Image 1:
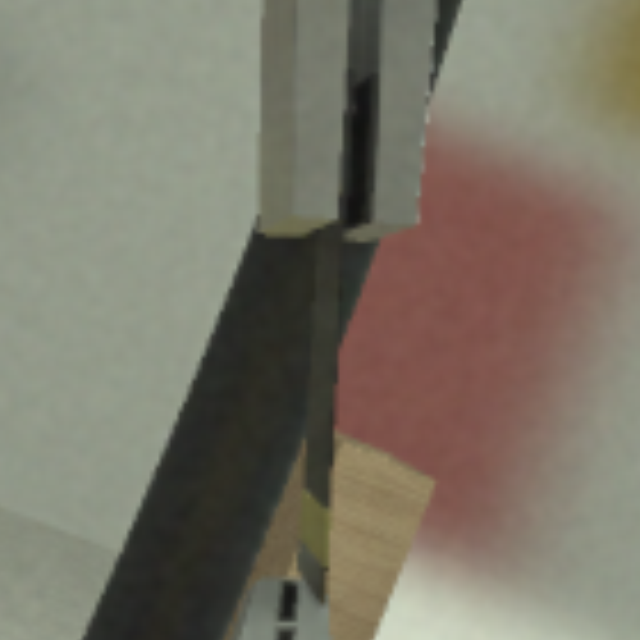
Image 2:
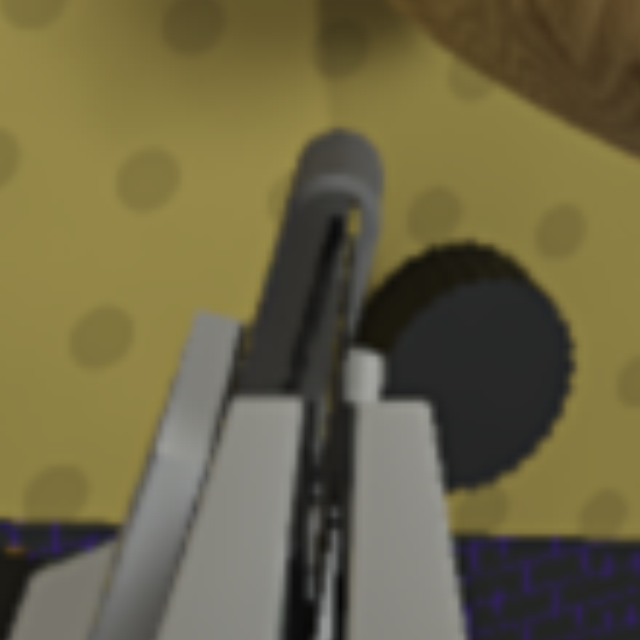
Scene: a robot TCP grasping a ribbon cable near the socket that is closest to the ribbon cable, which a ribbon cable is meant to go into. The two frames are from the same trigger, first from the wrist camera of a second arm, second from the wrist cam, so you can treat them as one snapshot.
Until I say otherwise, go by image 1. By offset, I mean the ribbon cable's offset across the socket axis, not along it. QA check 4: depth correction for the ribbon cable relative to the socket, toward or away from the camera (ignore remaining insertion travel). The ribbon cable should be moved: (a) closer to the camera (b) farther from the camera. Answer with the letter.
a
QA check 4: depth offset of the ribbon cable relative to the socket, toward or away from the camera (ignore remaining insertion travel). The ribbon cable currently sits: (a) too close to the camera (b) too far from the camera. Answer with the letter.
b
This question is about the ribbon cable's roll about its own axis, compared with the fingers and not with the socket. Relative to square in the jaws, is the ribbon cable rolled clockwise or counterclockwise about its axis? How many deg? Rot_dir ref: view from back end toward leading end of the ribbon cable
5° clockwise
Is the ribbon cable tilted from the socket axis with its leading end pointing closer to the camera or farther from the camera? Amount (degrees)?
0°
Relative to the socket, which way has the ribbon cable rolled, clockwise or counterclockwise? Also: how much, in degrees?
8° counterclockwise
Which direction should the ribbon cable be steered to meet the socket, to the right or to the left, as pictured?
It should be steered to the left.
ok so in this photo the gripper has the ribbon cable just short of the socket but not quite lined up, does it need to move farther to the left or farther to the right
farther to the left
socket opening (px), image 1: [288, 600]
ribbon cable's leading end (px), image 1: [310, 586]
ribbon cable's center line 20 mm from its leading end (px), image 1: [320, 413]
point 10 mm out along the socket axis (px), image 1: [294, 509]
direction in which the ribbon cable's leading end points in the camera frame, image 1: [-0.04, 0.97, -0.24]
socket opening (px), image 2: [311, 321]
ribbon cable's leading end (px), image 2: [342, 296]
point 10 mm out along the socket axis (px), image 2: [305, 366]
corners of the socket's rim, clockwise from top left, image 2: [332, 217], [347, 221], [290, 425], [275, 421]
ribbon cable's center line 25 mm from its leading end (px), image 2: [333, 418]
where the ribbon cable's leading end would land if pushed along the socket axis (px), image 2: [342, 292]
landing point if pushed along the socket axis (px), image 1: [310, 594]
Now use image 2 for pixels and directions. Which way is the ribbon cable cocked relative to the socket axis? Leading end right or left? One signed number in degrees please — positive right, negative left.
0
